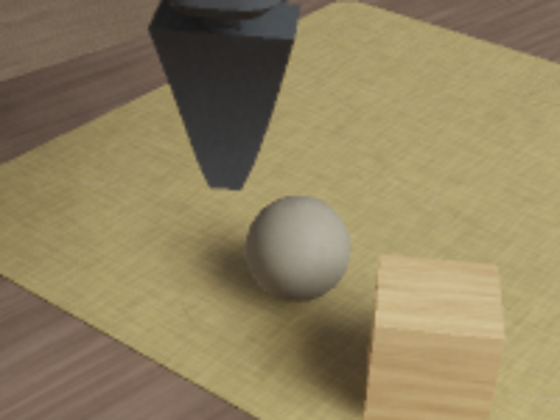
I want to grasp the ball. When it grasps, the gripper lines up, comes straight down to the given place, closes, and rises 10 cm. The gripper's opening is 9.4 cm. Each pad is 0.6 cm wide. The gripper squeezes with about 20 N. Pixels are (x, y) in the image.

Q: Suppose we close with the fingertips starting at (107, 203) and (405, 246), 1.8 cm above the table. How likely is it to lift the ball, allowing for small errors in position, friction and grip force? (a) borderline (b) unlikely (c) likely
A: a
